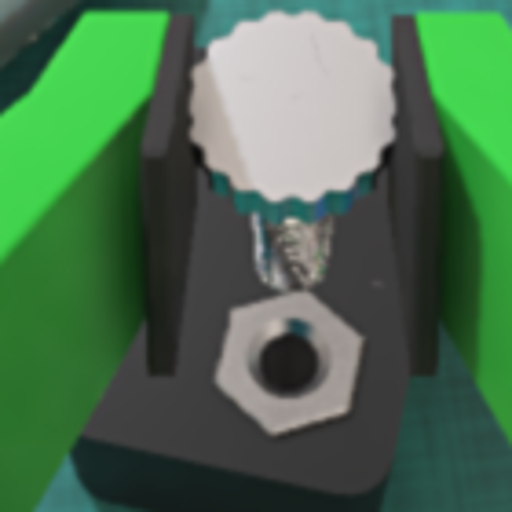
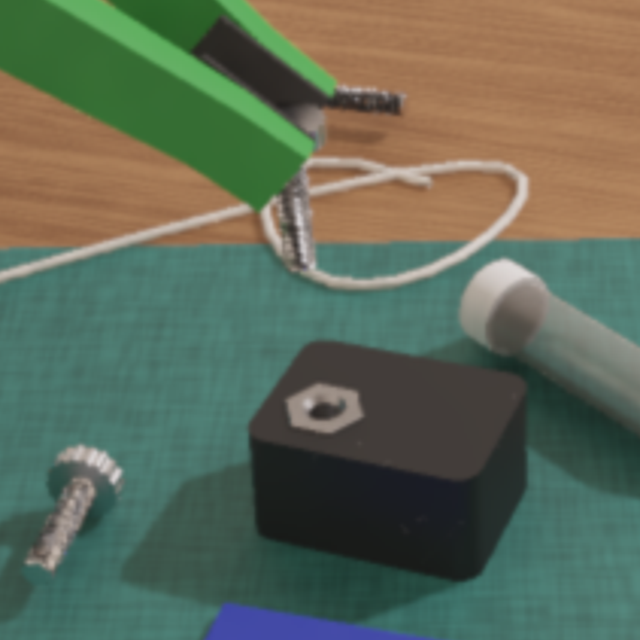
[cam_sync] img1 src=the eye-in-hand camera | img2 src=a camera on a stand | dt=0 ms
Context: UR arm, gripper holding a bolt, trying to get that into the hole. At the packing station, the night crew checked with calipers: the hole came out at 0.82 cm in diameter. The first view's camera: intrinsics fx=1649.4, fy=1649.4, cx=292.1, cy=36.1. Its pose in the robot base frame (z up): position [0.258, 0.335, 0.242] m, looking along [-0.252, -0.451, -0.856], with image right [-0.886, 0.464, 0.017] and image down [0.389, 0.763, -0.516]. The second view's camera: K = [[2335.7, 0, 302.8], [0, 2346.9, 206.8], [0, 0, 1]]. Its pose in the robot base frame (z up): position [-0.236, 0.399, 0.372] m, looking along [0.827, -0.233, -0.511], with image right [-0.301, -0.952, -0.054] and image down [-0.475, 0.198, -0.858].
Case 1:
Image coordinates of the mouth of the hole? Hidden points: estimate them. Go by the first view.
(289, 357)
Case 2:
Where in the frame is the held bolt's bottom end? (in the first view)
(292, 260)
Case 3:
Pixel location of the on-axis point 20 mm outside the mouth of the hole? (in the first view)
(291, 301)
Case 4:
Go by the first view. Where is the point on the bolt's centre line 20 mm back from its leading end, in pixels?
(292, 188)
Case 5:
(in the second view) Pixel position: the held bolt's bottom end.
(299, 264)
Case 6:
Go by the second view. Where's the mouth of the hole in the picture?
(323, 407)
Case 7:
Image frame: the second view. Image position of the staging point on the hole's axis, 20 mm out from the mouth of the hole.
(319, 340)
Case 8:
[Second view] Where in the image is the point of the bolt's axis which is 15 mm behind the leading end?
(293, 209)
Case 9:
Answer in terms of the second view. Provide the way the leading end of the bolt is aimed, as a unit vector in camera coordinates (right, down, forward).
[0.09, 0.87, 0.49]
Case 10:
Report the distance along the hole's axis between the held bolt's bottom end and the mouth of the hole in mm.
41.4 mm
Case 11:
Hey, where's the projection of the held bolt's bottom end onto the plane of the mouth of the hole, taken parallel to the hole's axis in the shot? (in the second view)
(308, 405)
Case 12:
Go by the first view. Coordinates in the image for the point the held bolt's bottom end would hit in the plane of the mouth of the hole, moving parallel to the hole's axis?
(287, 386)
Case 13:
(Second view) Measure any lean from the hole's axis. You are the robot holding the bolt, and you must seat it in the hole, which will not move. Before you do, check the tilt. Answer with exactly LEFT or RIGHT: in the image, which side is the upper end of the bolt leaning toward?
LEFT
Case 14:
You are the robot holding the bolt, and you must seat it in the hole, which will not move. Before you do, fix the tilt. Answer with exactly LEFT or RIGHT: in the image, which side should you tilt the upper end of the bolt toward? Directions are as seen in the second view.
RIGHT
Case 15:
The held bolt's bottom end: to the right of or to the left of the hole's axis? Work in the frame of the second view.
Left
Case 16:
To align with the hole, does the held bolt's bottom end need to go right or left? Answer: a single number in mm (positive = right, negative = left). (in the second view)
3.8
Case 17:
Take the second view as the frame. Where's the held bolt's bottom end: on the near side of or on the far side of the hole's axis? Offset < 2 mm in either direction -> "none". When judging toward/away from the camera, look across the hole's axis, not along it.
none
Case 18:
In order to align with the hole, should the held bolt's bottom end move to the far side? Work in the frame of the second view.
No
